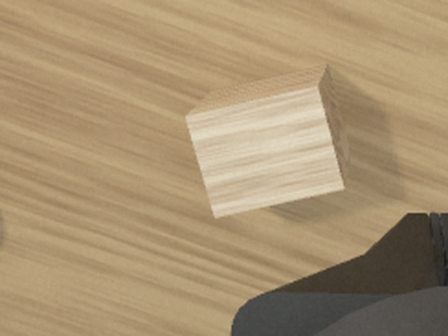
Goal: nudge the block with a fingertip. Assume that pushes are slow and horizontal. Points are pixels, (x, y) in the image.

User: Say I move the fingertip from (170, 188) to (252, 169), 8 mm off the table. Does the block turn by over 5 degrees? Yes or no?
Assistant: Yes
